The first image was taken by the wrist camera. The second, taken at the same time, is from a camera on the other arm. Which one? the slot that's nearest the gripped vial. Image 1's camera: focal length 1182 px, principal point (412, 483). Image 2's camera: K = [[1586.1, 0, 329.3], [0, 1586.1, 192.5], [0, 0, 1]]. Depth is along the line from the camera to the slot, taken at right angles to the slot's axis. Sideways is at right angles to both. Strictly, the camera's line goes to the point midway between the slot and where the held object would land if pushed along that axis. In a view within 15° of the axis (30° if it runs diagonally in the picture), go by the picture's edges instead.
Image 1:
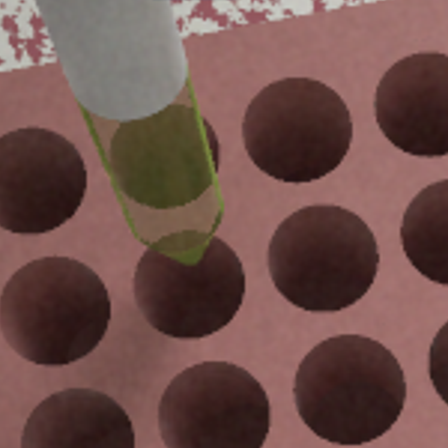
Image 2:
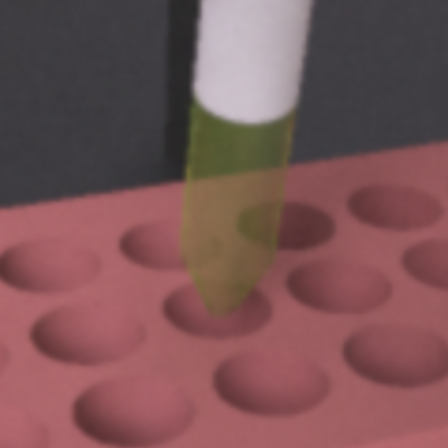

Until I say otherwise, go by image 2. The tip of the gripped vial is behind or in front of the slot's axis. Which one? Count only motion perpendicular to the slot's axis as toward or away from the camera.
In front
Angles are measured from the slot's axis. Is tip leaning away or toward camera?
away
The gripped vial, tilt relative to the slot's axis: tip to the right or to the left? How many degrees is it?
Left, 3°
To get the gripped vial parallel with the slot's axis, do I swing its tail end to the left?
Yes
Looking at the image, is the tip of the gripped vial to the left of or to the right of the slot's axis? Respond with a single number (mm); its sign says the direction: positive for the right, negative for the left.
0.4
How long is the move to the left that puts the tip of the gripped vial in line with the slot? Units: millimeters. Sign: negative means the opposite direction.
0.4
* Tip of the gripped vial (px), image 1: (190, 254)
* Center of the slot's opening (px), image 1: (189, 284)
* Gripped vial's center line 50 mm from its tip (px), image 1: (122, 54)
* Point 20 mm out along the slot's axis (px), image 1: (166, 248)
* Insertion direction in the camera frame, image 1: [-0.01, 0.10, 0.99]
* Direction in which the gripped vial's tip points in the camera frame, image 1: [0.00, 0.33, 0.94]
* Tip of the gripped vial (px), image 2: (220, 310)
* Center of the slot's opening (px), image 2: (218, 308)
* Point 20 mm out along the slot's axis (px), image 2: (222, 206)
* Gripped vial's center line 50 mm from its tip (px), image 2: (248, 73)
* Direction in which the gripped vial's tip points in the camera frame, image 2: [-0.13, 0.75, 0.65]
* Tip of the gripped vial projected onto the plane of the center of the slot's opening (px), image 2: (219, 322)
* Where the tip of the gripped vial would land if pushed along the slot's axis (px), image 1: (192, 259)
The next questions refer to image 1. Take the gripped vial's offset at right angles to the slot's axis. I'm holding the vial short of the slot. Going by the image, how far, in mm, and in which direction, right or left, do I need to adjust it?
2.8 mm, left
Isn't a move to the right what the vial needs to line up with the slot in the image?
No
